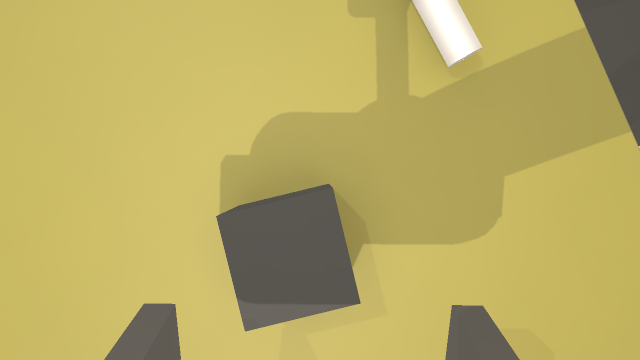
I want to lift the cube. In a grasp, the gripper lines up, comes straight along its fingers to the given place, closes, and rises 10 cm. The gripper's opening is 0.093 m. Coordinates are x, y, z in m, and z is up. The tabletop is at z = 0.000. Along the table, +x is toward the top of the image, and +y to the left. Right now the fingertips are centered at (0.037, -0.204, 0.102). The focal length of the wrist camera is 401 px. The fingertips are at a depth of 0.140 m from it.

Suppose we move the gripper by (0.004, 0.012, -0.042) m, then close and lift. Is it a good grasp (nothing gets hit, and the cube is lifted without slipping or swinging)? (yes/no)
no

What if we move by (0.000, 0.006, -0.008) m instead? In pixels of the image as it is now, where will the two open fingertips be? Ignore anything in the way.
(170, 320) and (423, 321)
